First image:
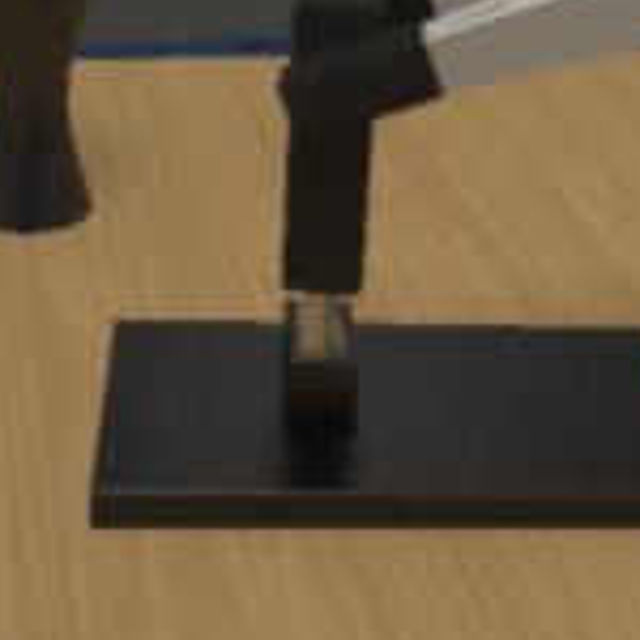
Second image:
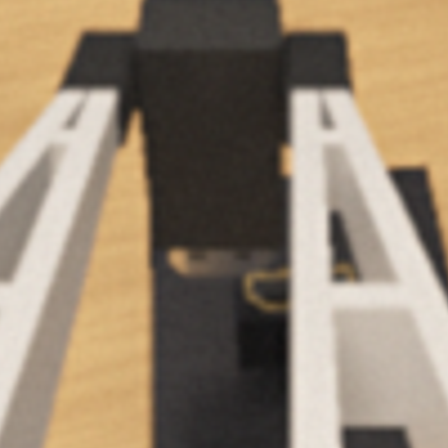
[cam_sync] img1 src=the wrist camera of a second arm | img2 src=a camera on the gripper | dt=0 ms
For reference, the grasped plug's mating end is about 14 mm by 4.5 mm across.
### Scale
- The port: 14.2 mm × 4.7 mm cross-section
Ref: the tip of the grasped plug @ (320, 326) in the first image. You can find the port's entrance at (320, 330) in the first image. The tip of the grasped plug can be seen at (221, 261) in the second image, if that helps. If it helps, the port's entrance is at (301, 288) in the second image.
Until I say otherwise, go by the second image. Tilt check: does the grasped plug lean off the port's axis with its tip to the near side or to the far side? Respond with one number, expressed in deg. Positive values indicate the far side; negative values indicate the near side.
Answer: 0
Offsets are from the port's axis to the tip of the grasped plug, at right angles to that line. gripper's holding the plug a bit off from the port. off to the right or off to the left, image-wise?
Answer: to the left
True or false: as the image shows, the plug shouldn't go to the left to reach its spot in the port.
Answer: True
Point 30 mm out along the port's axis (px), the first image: (332, 130)
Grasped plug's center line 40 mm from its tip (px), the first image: (337, 38)
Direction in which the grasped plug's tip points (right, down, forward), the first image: [-0.07, 0.94, 0.34]
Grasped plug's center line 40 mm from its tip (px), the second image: (211, 61)
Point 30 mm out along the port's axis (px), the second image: (302, 149)
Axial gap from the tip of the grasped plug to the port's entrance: 6.6 mm
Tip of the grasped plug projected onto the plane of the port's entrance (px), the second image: (223, 289)
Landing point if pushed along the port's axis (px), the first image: (318, 370)
